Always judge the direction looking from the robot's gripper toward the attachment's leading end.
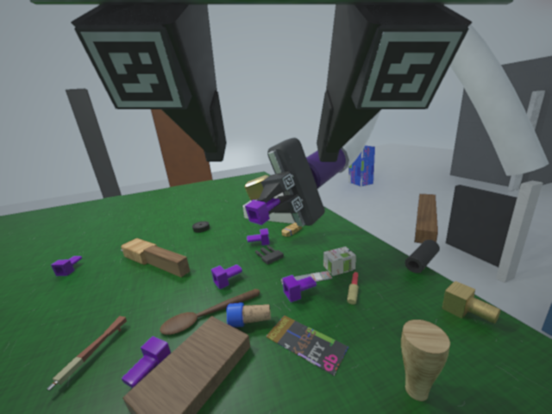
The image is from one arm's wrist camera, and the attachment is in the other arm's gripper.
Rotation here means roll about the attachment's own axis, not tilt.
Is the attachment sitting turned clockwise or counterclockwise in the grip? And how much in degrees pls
Counterclockwise, 12°
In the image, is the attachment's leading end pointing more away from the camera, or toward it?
Toward
